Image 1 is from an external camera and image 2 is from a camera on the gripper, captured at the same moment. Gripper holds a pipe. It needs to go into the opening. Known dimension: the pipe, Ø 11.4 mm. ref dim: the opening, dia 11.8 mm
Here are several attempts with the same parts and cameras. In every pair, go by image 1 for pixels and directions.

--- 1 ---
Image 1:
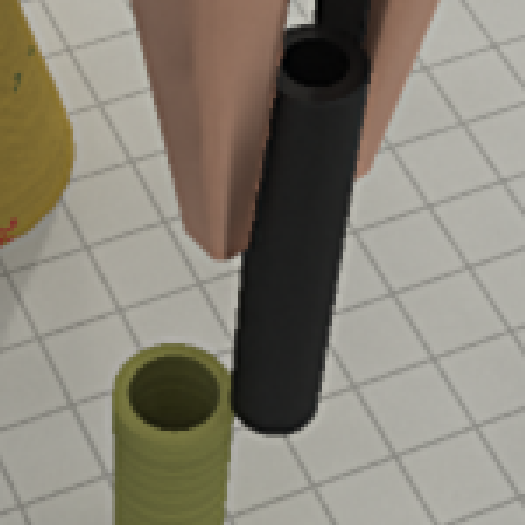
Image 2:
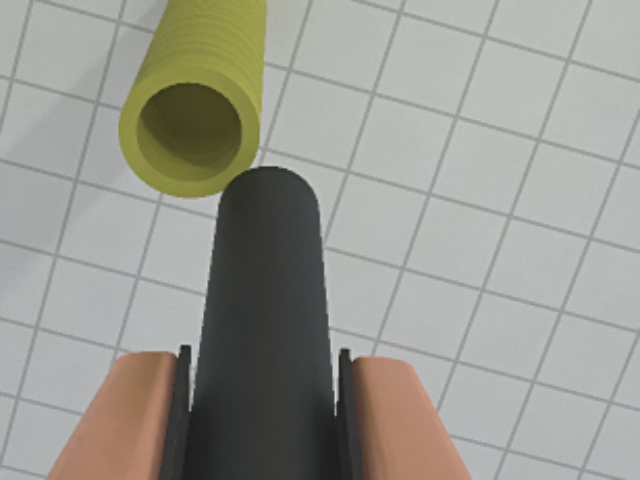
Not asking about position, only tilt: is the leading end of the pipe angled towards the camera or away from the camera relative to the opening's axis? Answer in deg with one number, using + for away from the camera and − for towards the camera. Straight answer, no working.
0

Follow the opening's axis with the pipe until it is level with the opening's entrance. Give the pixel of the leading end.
(273,402)

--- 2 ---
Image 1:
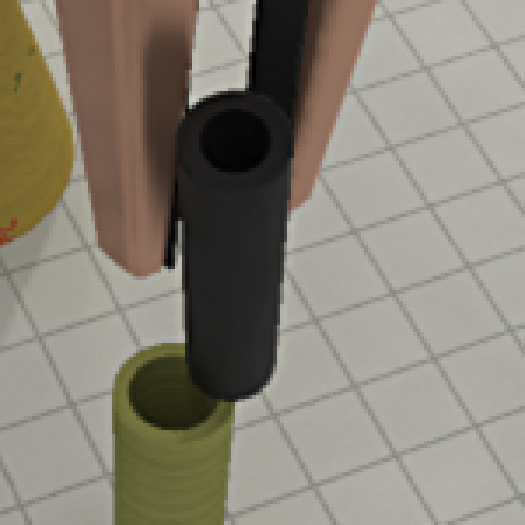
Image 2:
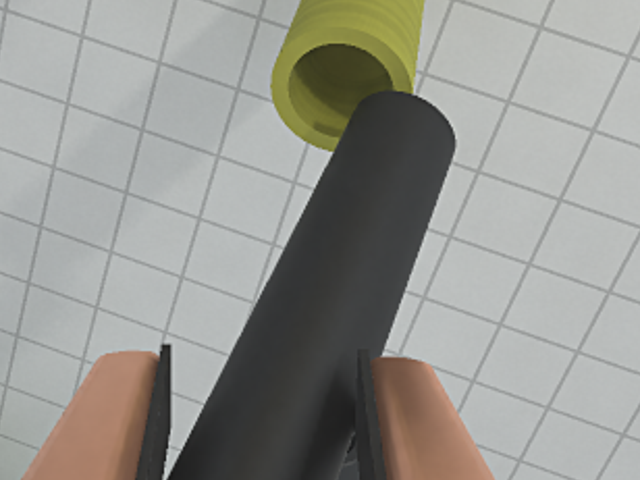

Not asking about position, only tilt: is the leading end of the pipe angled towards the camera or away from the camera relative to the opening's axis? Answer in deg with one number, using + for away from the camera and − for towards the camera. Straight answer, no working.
15

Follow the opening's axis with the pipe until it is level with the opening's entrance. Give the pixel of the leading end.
(229,376)

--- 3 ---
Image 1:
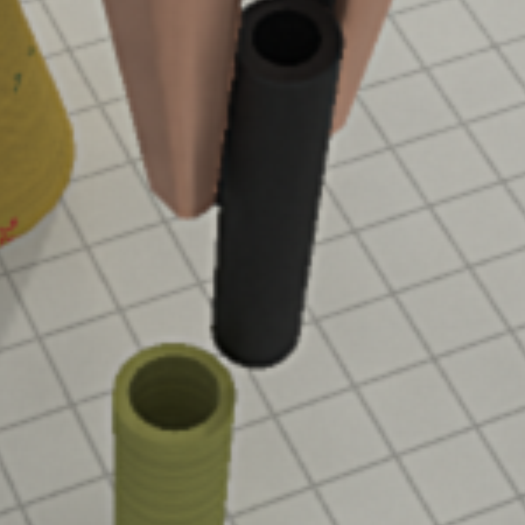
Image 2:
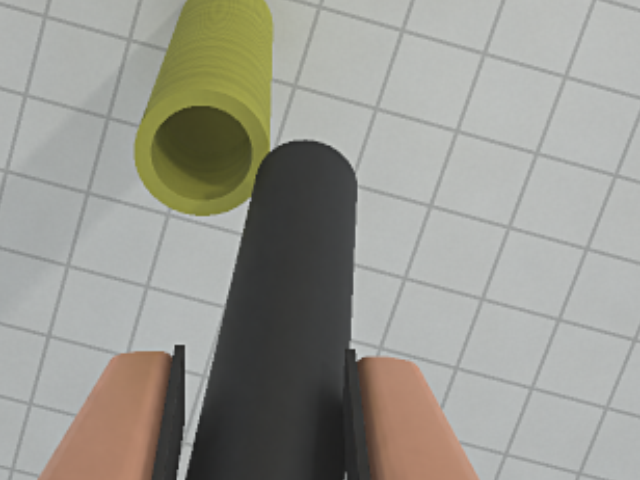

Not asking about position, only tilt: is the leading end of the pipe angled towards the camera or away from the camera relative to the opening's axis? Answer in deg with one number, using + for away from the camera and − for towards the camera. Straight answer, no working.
8

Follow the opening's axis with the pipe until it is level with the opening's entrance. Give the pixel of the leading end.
(253,352)

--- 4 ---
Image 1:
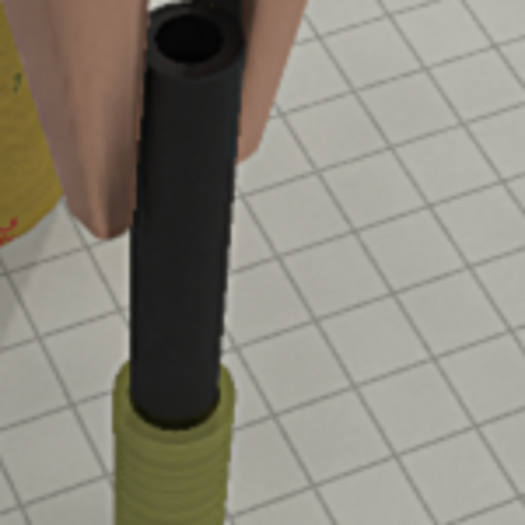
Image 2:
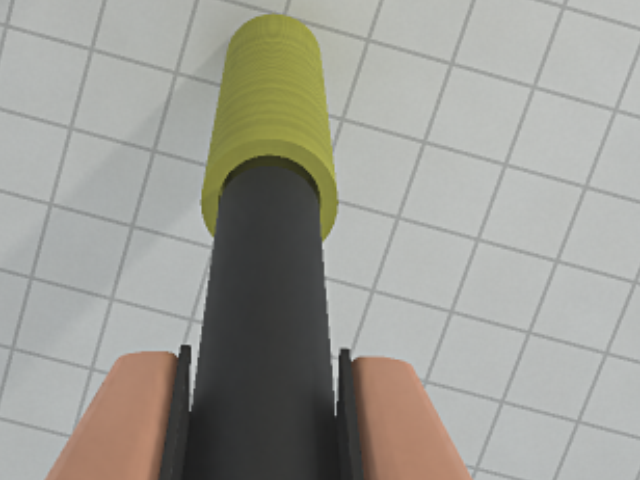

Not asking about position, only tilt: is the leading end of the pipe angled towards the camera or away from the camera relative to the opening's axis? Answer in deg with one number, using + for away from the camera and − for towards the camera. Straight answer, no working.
0

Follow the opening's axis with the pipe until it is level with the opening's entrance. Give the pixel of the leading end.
(173,392)
